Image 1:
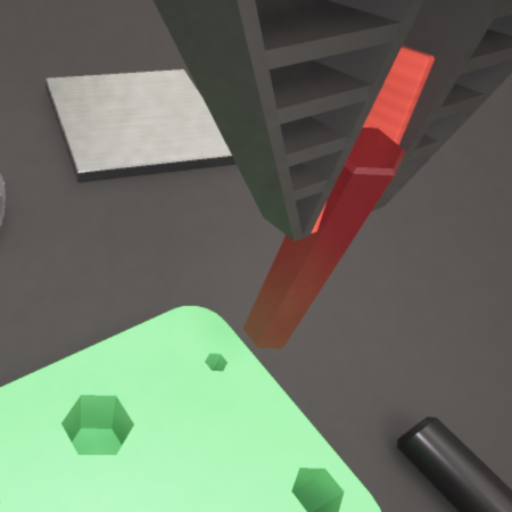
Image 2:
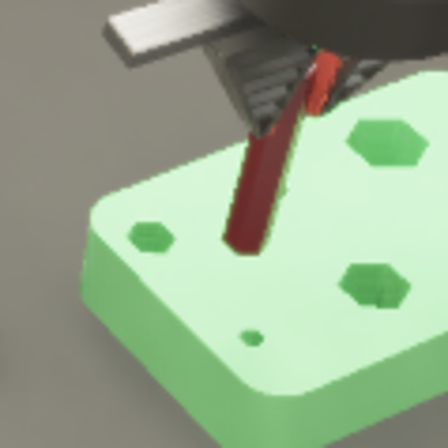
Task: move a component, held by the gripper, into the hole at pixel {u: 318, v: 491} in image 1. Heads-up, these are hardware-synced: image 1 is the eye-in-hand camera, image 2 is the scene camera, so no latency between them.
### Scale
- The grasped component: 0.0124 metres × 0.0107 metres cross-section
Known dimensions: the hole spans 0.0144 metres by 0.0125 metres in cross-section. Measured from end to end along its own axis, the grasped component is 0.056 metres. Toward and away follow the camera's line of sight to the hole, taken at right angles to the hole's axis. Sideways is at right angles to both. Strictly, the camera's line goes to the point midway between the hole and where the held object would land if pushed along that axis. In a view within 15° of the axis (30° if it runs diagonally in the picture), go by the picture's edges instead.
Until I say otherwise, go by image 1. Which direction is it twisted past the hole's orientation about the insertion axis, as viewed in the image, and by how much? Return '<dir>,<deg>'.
clockwise,2.7

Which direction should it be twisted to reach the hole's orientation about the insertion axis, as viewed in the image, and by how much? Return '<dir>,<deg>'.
counterclockwise,2.7

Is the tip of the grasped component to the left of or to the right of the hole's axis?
Left

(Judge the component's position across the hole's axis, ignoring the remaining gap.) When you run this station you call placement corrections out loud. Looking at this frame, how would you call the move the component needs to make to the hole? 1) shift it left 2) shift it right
2

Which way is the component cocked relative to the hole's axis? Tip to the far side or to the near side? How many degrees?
Far side, 5.0°

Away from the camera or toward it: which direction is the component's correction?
Toward the camera.

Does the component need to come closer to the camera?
Yes.
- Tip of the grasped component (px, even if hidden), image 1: (266, 330)
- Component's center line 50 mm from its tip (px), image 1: (351, 176)
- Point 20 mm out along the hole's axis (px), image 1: (353, 466)
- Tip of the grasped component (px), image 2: (243, 244)
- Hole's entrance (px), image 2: (150, 237)
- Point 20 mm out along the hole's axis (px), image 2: (161, 182)
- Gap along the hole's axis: 27 mm
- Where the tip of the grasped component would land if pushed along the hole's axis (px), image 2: (226, 319)
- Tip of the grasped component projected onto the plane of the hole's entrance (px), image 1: (237, 381)
